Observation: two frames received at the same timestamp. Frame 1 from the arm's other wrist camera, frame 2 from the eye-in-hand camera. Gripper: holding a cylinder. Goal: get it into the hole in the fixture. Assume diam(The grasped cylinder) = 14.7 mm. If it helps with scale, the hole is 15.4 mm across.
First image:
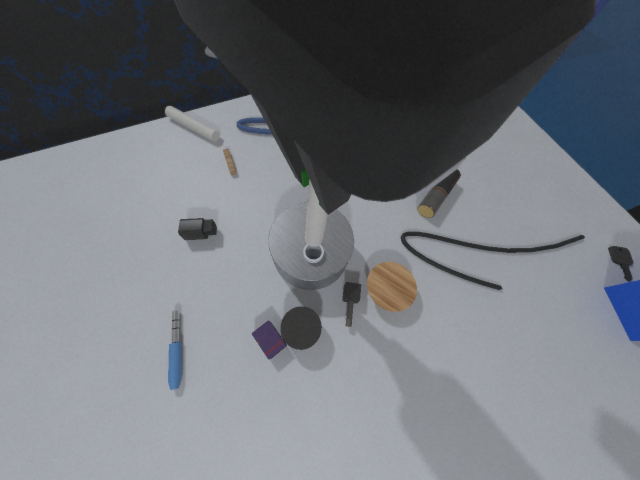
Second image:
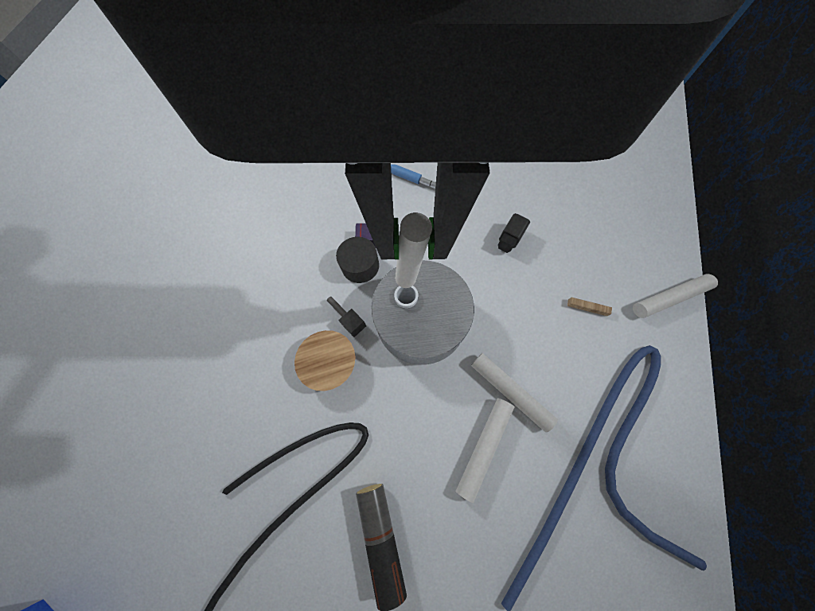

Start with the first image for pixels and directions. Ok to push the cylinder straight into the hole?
No. Swing the cylinder's upper end 2° left and 8° towards the camera, pivoting on its tip. Shift the cylinder 1 mm right. Then push it straight in.
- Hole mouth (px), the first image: (313, 251)
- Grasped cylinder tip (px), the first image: (313, 238)
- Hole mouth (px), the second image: (406, 294)
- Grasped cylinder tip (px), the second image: (405, 278)
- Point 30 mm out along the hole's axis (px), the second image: (405, 279)
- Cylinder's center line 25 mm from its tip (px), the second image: (408, 266)
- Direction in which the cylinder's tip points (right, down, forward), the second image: [-0.08, 0.21, 0.97]
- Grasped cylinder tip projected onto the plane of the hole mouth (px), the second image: (406, 294)
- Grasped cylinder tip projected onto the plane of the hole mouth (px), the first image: (312, 252)

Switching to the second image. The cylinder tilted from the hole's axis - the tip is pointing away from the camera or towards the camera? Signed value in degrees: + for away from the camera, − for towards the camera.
7

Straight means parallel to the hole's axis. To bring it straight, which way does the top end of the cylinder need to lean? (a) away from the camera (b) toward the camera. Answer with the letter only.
a
